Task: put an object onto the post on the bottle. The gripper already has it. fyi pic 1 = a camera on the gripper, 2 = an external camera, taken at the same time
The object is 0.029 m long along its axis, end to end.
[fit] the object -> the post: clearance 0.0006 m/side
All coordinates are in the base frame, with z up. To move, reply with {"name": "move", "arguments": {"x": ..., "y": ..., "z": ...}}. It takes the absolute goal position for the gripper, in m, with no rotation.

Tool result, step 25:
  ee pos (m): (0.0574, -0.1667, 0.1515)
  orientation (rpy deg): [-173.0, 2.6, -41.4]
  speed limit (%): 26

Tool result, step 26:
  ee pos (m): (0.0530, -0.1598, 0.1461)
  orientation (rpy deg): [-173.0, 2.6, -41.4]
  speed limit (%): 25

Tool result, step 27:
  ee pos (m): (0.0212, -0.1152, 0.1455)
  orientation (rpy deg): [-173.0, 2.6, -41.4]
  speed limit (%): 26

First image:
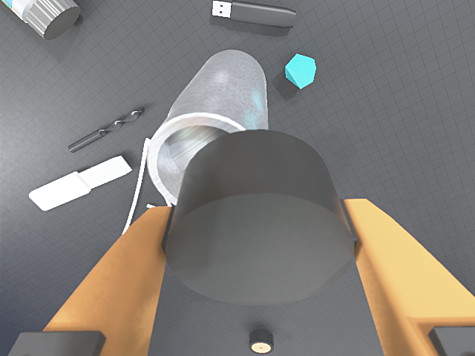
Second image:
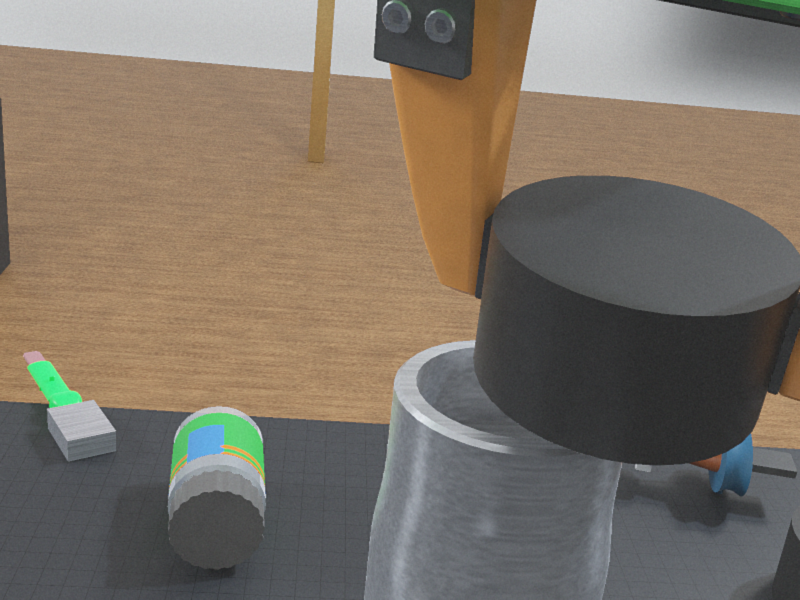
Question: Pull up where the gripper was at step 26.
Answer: (0.0530, -0.1598, 0.1461)
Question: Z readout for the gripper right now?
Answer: 0.1455
